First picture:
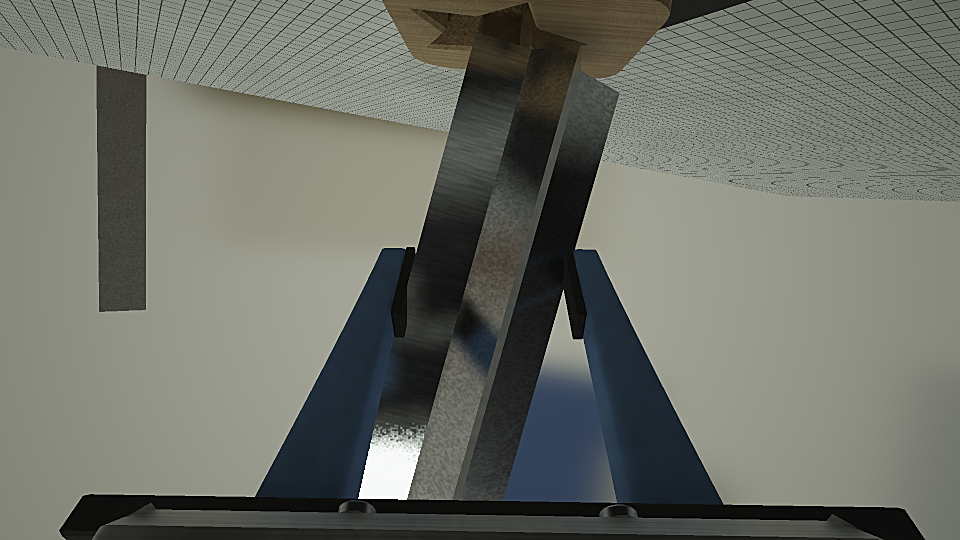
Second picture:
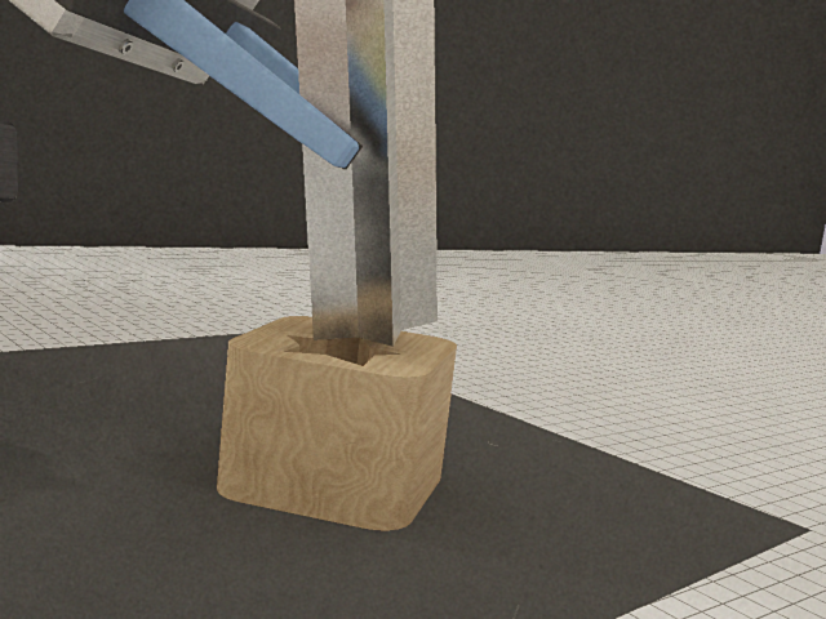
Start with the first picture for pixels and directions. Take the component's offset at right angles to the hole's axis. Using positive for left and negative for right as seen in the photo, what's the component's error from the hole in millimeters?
-13.2 mm

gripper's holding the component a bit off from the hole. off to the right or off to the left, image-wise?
to the right

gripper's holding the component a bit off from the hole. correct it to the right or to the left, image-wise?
to the left

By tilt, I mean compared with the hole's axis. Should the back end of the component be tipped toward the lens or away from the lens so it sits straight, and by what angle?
Away from the lens, 5°

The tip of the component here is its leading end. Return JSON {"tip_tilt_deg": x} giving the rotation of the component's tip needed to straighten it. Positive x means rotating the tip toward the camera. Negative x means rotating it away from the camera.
{"tip_tilt_deg": 5}

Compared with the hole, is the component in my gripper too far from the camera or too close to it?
It's too far from the camera.

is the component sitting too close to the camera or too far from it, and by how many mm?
too far from the camera, 5.9 mm

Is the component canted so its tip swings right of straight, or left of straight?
Right

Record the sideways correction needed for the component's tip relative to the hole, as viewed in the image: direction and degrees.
Left, 10°
